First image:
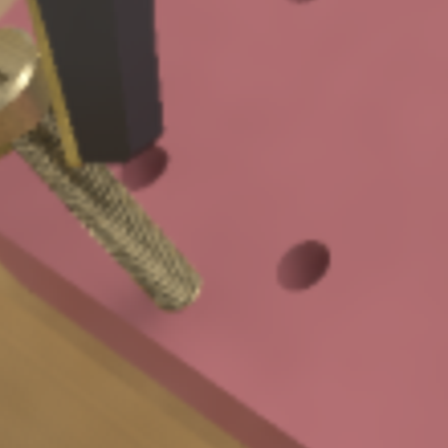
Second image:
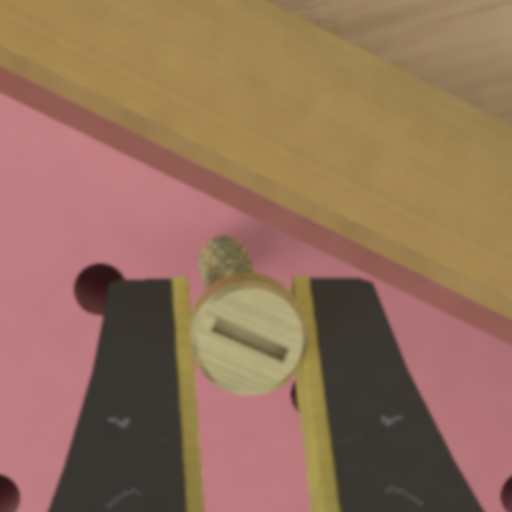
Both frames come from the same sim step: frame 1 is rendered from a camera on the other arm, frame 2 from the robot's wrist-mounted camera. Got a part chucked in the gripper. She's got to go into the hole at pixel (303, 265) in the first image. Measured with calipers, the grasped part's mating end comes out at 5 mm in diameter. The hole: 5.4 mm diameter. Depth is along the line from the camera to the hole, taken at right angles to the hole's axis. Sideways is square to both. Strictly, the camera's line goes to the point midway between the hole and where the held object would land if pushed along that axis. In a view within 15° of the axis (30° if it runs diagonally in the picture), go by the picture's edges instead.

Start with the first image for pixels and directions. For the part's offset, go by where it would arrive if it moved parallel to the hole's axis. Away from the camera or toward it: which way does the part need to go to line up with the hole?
toward

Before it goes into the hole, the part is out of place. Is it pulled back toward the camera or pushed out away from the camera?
Pushed out

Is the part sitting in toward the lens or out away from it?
out

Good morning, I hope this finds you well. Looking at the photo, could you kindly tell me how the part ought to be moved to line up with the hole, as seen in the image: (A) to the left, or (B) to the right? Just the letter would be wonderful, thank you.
B

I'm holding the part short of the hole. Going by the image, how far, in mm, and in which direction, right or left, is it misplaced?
10.0 mm, left
